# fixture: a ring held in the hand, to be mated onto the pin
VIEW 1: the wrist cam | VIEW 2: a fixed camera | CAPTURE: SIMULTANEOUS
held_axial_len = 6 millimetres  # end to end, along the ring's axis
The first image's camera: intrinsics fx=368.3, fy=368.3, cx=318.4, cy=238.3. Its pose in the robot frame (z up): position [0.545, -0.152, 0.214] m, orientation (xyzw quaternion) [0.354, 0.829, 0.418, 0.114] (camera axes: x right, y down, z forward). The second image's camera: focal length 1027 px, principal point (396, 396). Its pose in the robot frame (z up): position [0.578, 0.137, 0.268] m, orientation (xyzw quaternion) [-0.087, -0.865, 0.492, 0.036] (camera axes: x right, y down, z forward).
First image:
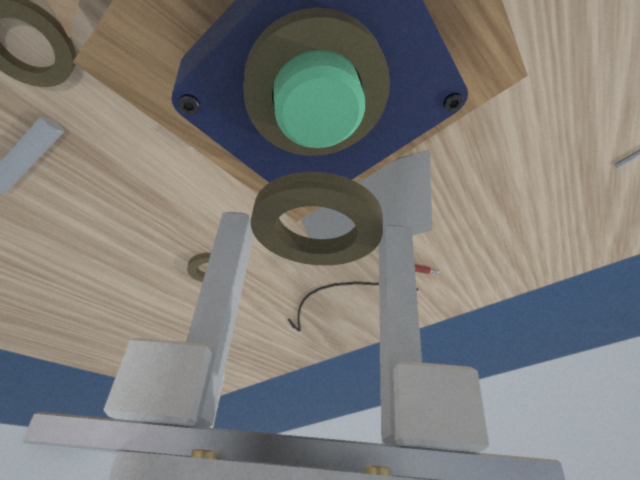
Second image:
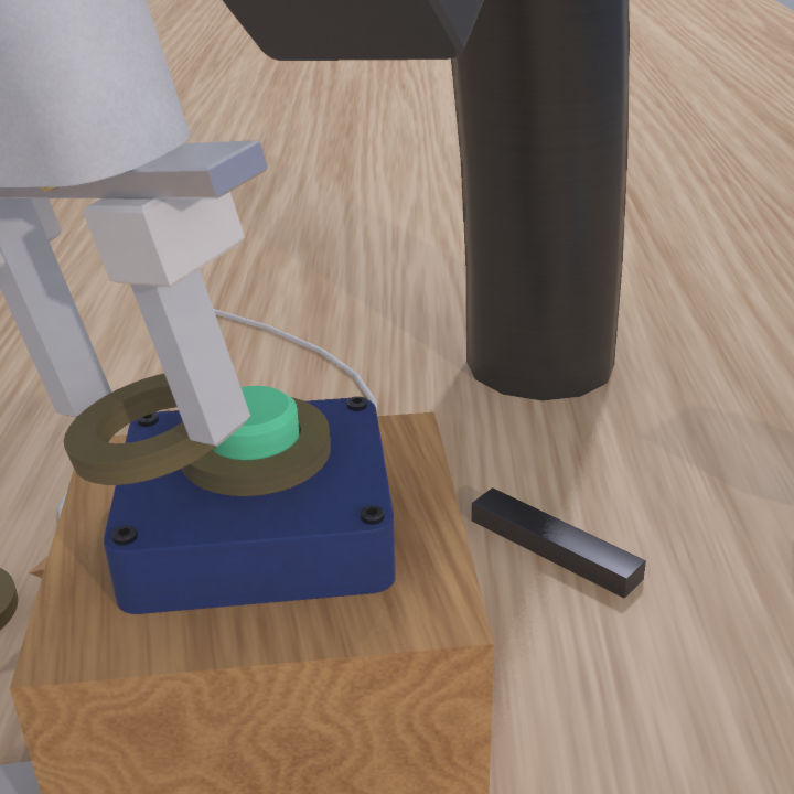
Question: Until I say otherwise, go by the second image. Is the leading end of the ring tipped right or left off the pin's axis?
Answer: right
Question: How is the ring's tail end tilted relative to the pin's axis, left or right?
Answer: left
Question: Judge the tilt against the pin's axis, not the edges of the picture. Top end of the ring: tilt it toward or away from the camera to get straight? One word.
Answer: toward
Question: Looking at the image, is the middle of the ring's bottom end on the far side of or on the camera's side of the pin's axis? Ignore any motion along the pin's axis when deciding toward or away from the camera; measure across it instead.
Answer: camera's side
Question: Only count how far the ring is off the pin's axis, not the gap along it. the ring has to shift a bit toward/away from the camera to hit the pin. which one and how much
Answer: away, 21.2 mm
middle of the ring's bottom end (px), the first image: (317, 216)
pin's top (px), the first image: (321, 114)
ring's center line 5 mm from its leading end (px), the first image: (316, 228)
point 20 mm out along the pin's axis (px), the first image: (330, 162)
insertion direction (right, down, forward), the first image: [-0.11, -0.77, 0.62]
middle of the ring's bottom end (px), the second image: (156, 435)
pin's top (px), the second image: (250, 405)
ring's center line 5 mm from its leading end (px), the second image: (149, 418)
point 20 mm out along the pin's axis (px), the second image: (242, 339)
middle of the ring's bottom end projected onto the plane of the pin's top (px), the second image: (161, 461)
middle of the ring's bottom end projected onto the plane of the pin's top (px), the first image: (315, 199)
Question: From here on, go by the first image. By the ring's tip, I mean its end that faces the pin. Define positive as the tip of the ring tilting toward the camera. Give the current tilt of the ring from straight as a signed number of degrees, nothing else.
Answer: 4
